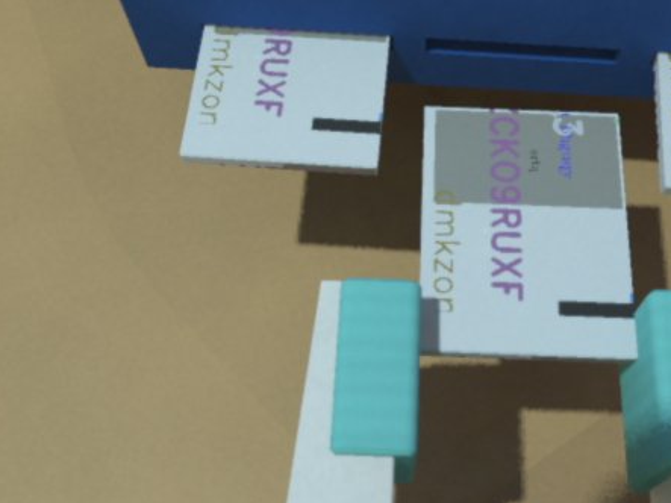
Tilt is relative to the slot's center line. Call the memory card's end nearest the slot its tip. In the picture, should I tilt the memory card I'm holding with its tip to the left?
No
